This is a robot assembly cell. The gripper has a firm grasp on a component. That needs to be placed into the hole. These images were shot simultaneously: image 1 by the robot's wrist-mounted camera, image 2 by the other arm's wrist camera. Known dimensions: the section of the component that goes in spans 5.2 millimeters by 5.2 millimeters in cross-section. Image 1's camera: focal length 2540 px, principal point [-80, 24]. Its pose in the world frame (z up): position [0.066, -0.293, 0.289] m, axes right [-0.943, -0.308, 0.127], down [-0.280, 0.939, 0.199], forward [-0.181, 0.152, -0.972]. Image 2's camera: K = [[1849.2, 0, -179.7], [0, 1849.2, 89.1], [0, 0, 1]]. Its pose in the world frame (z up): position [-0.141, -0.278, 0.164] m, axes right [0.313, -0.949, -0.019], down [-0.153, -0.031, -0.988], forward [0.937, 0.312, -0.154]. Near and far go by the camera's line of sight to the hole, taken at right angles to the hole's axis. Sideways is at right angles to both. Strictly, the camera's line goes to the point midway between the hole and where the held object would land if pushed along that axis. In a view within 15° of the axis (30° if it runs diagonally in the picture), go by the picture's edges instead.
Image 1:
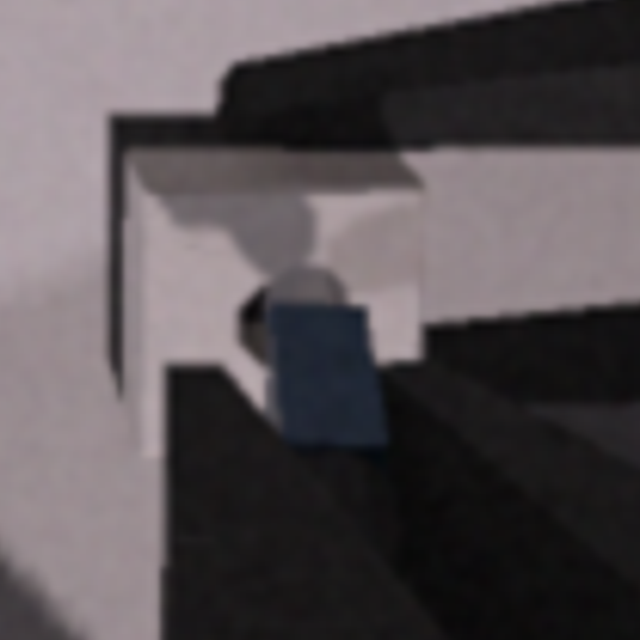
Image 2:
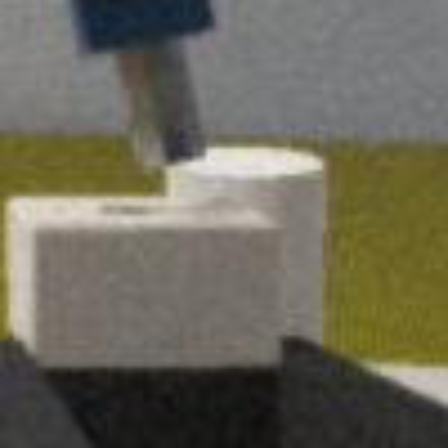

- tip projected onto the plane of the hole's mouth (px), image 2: [173, 210]
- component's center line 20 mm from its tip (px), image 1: [323, 463]
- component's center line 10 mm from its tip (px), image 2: [147, 44]
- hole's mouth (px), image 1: [282, 324]

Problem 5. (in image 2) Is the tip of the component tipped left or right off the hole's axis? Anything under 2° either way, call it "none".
right

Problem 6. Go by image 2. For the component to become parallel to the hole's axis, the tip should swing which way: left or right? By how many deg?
left, 12°
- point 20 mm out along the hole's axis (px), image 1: [338, 427]
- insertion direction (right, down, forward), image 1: [-0.02, -0.19, 0.98]
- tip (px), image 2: [173, 164]
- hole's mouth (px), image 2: [135, 209]
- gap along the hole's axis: 3.7 mm
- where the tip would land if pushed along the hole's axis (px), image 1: [296, 283]
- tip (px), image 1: [305, 299]

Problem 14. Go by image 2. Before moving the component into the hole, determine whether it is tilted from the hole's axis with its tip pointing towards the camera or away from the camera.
towards

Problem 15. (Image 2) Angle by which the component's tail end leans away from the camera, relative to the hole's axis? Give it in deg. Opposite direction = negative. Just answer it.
5
